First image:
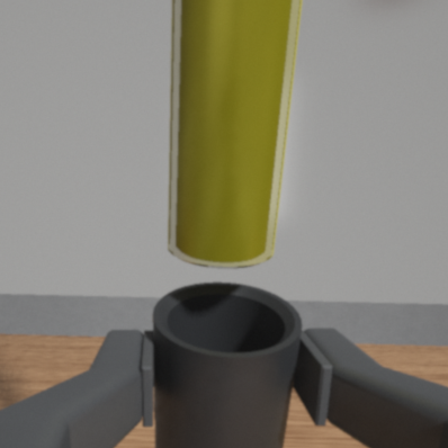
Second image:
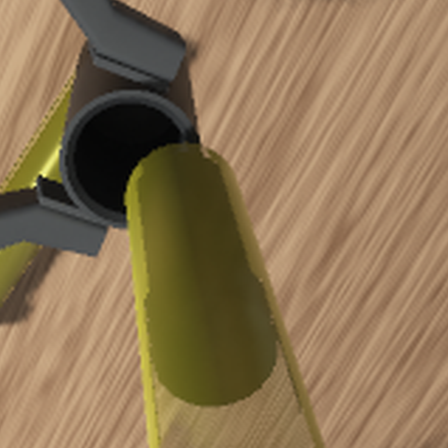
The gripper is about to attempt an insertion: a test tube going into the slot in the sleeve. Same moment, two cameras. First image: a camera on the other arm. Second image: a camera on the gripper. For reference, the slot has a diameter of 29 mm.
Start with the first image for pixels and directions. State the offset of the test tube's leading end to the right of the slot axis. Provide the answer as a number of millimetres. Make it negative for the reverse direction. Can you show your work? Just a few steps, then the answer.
Leading end at (219, 252), slot at (225, 313)
Gap along the axis ≈ 11.0 mm
Pushed straight in, it lands at (217, 288)
Its miss has a component of 9.5 px left
Scale that way ≈ 3.85 px/mm
Offset = 9.5 / 3.85 = 2.5 mm
Answer: -2.5
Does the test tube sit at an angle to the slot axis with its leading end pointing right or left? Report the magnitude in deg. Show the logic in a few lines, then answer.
Leading end at (219, 252)
50 mm back along its center line: (233, 40)
If it were straight, that would be at (231, 38)
The difference has a component of 1.8 px right
At about 4.6 px/mm, that's 1.8 / 4.6 = 0.4 mm
Its rear end leans asin(0.4 / 50) = 0° that way
Answer: 0°
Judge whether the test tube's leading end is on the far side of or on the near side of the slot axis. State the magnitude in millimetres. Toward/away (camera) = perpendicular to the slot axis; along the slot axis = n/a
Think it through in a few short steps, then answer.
The first image: leading end at (219, 252), slot at (225, 313)
The second image: leading end at (182, 196), slot at (130, 162)
Let g be the gap along the axis, d the offset away from the first image's camera, and s the offset to the right in the first image
s ≈ -2.5 mm
In the first image it looks 16.2 mm out along the axis: 0.87 g + 0.5 d + 0.01 s = 16.2
In the second image it looks 12.8 mm across the axis (right is positive): 0.86 d - 0.51 s = 12.8
Solving: g = 10.9 mm, d = 13.4 mm
Answer: 13.4 mm to the far side
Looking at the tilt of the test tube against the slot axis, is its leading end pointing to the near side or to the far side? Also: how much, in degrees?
3° to the near side
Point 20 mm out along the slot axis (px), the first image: (230, 237)
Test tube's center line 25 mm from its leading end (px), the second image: (191, 237)
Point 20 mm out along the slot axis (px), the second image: (130, 188)
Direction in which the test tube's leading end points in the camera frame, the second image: [-0.05, -0.53, 0.85]
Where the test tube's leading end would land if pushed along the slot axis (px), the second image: (180, 182)
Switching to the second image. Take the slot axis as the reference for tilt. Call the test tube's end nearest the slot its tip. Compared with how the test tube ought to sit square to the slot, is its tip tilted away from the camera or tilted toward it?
Toward it
